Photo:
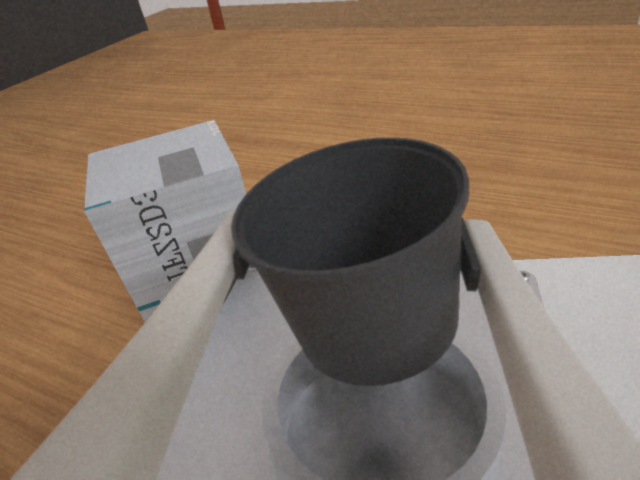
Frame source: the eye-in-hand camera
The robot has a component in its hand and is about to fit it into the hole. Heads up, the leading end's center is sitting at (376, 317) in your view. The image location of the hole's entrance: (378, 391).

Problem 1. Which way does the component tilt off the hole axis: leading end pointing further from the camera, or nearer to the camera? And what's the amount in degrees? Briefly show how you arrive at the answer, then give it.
If it were straight, the component would be seen about 46° from end-on
It's seen about 44° from end-on
Its rear end leans 46 - 44 = 2° nearer to the camera, so its leading end points further from the camera
Answer: Further, 2°

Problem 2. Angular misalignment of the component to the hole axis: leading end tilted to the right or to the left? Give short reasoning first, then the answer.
Leading end at (376, 317)
30 mm back along its center line: (355, 236)
If it were straight, that would be at (370, 230)
The difference has a component of 15.4 px to the left
At about 3.97 px/mm, that's 15.4 / 3.97 = 3.9 mm
Its rear end leans asin(3.9 / 30) = 7° that way, so its leading end points to the right
Answer: Right

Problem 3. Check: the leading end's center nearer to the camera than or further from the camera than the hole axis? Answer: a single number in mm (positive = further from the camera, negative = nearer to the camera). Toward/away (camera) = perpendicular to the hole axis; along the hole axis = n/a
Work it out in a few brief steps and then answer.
Leading end at (376, 317), hole at (378, 391)
Gap along the axis ≈ 11.9 mm
Pushed straight in, it lands at (378, 346)
Its miss has a component of 45.4 px further from the camera
Scale that way ≈ 2.74 px/mm
Offset = 45.4 / 2.74 = 16.6 mm
Answer: 16.6

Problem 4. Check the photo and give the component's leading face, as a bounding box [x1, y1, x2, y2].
[300, 264, 458, 385]

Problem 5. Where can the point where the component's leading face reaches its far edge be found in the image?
(372, 266)

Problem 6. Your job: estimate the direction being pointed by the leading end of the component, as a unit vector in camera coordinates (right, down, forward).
[0.25, 0.78, 0.58]

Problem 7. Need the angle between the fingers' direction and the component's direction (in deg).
84°
